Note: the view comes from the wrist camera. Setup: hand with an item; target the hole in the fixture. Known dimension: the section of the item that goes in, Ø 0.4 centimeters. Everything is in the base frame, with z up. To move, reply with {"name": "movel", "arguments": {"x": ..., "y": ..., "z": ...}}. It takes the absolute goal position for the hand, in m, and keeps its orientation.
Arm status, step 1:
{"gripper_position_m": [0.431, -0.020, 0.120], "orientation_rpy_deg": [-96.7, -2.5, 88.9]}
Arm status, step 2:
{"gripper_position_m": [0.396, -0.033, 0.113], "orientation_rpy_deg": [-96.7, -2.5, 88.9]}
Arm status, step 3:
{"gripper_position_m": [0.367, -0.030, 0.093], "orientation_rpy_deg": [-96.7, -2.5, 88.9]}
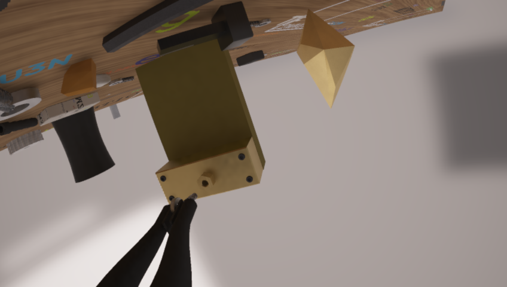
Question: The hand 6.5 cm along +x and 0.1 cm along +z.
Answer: {"name": "movel", "arguments": {"x": 0.432, "y": -0.030, "z": 0.094}}

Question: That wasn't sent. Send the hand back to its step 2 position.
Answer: {"name": "movel", "arguments": {"x": 0.396, "y": -0.033, "z": 0.113}}
